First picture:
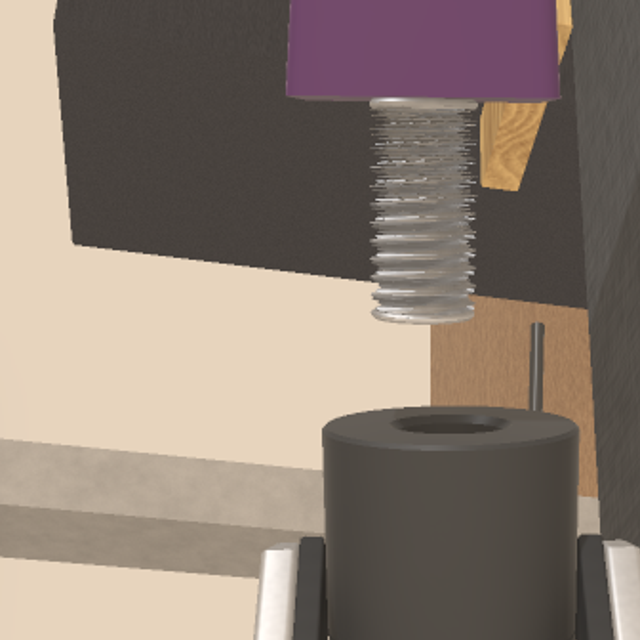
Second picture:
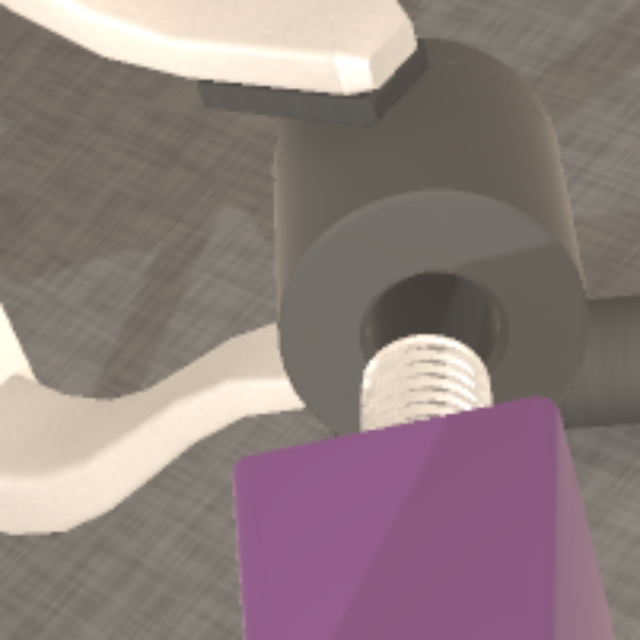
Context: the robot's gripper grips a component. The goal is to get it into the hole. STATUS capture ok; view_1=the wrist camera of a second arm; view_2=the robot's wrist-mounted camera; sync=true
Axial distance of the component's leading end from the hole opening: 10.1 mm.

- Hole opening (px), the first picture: (450, 423)
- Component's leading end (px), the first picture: (423, 317)
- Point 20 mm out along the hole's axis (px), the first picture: (449, 206)
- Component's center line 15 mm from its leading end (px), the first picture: (423, 147)
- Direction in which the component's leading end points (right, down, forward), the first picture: [-0.01, 0.95, 0.32]
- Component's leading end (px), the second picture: (426, 386)
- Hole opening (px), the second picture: (434, 335)
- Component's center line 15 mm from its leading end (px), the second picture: (428, 516)
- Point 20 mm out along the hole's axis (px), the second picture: (452, 493)
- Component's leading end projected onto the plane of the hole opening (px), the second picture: (418, 310)
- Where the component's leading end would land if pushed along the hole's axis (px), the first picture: (424, 425)
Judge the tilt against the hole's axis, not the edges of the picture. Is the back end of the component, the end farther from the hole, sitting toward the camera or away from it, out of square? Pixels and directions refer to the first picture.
Toward the camera
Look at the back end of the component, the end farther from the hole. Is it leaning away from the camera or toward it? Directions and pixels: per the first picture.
Toward it
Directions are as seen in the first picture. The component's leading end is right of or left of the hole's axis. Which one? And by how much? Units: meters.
0.0025 m left
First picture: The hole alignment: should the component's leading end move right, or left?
Right
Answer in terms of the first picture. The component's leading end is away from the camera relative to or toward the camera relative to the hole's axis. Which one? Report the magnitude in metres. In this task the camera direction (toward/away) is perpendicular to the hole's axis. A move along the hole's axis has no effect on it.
0.0007 m toward
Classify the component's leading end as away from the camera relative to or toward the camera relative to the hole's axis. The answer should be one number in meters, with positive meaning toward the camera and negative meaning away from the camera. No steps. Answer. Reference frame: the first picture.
0.0007
